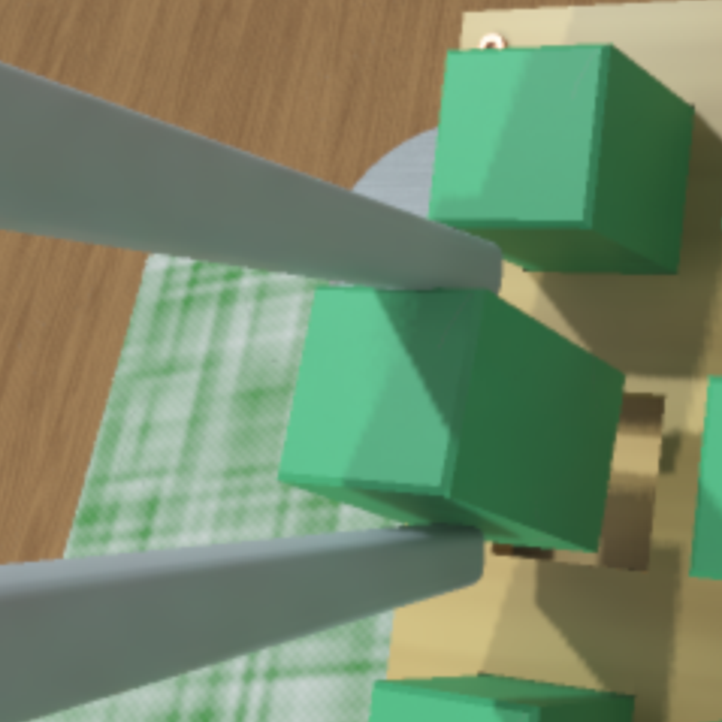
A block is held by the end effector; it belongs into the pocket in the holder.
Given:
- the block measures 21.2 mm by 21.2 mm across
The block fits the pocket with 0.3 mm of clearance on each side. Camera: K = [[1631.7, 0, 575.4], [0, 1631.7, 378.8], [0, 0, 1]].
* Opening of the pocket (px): [576, 475]
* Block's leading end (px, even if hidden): [535, 458]
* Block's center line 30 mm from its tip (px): [399, 395]
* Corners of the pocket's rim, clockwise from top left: [509, 384], [665, 394], [647, 572], [490, 554]
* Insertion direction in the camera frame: [0.43, 0.14, 0.89]
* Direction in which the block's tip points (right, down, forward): [0.45, 0.26, 0.85]
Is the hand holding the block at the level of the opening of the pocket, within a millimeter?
No
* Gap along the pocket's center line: 11.3 mm
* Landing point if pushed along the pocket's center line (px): [576, 466]
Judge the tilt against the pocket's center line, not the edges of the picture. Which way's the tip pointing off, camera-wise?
Toward the camera.
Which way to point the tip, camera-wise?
Away from the camera.
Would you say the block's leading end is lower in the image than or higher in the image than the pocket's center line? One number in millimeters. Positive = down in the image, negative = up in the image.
-1.1
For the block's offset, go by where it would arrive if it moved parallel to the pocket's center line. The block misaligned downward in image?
No
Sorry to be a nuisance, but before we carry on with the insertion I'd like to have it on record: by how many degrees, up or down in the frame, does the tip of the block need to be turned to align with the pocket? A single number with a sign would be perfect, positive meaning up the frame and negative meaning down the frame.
+7°
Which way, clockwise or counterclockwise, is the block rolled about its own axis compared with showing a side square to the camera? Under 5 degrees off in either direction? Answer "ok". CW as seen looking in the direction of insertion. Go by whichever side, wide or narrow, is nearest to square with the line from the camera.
Counterclockwise
